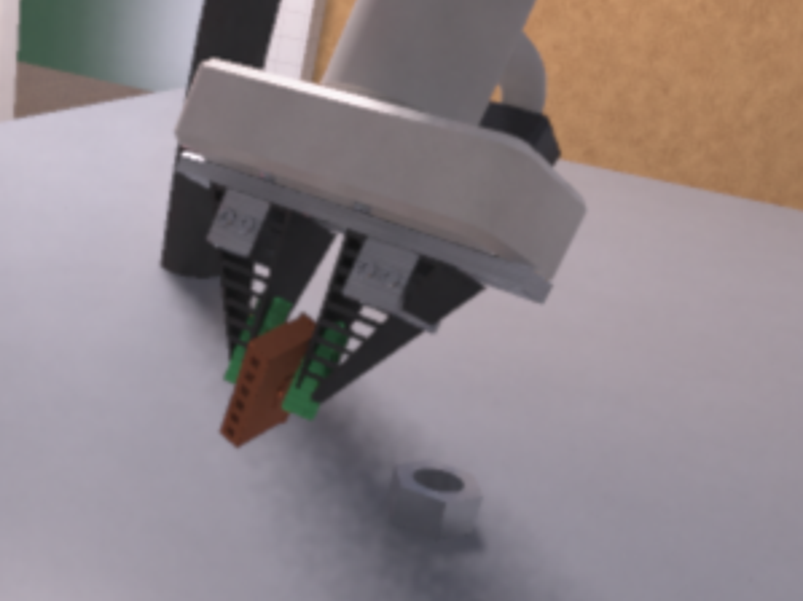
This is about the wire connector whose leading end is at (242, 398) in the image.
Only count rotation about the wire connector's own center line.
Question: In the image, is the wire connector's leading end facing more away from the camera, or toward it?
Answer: toward
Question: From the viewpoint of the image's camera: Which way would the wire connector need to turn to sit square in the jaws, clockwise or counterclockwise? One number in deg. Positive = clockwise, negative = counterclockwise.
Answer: -18.7
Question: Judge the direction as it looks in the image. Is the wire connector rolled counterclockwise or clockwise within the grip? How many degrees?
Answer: clockwise, 18.7°
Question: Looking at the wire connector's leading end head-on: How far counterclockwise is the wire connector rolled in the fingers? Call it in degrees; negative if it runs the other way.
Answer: -18.7
